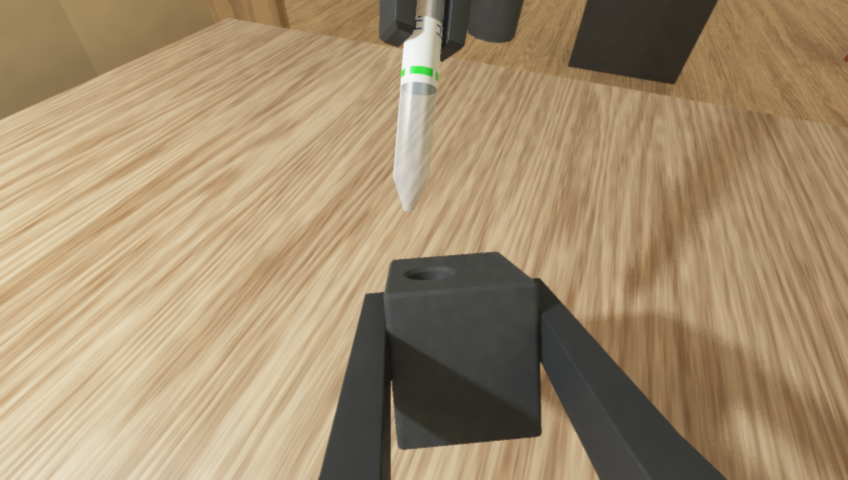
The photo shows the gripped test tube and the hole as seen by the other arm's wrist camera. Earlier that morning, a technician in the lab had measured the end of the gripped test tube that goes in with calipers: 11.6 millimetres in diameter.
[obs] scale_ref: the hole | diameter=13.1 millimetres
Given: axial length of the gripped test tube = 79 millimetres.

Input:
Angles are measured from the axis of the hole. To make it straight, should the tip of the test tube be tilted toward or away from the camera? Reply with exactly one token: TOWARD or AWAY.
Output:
AWAY
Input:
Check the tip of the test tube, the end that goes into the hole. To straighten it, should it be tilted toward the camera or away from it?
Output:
Away from it
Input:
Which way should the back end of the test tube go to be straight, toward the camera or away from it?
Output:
Toward the camera, by 7°.
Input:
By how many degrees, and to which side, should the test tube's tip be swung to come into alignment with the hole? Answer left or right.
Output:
9 degrees, right
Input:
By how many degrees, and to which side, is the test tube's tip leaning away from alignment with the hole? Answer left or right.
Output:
9 degrees, left
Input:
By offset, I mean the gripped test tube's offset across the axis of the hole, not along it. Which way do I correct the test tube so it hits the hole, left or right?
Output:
right
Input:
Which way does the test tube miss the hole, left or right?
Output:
left
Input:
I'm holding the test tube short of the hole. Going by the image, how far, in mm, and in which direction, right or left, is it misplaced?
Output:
5.1 mm, left
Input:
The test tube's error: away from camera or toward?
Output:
Away from the camera.
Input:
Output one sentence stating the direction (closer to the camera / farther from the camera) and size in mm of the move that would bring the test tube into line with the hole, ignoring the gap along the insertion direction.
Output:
Move it 15.5 mm closer to the camera.
